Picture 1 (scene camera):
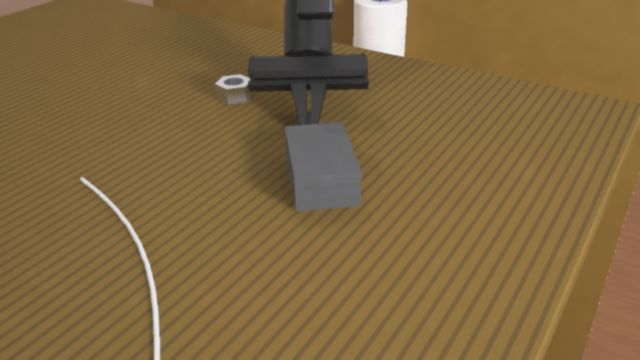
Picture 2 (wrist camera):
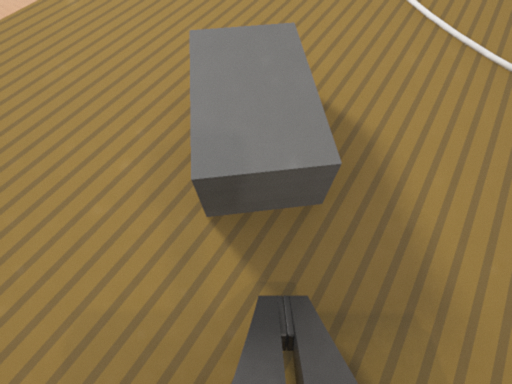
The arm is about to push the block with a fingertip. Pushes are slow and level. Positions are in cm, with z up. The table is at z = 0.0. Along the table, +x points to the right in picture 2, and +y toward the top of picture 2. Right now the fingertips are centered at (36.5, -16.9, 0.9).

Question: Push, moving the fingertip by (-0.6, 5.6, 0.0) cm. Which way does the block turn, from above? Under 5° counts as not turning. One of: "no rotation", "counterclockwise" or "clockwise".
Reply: no rotation
